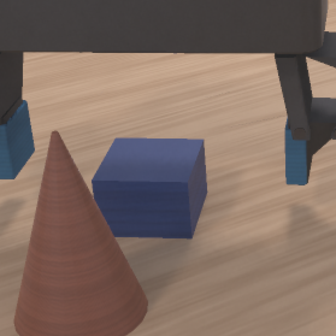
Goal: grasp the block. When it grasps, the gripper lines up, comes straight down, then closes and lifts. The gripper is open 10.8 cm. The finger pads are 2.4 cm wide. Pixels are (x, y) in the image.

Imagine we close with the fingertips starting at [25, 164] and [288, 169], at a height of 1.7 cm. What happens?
It's held firmly, and lifts cleanly.
